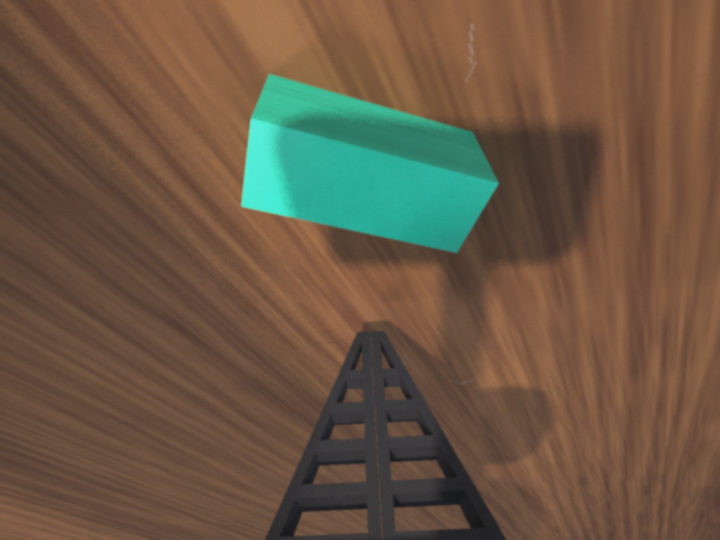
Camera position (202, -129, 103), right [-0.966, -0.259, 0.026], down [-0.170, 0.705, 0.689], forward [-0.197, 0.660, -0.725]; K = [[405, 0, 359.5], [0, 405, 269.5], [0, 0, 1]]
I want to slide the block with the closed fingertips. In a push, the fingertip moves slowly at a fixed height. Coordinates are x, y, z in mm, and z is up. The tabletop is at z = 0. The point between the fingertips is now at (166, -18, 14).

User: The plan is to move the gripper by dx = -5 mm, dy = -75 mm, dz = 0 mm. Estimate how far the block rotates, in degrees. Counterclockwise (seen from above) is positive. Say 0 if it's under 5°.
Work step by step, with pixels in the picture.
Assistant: The push goes from (370, 334) to (477, 149).
In the picture, it goes mostly up.
The center of mass is at (366, 166).
The push's line passes right of the center of mass.
Pushing up, right of the center of mass, turns it counterclockwise.
Answer: 40
